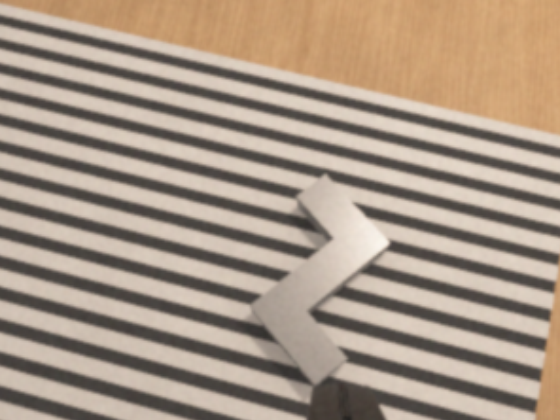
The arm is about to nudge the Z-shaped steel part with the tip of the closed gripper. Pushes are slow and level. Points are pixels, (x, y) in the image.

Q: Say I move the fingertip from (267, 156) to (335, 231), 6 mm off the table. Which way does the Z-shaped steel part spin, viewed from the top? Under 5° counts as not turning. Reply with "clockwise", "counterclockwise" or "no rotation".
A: clockwise
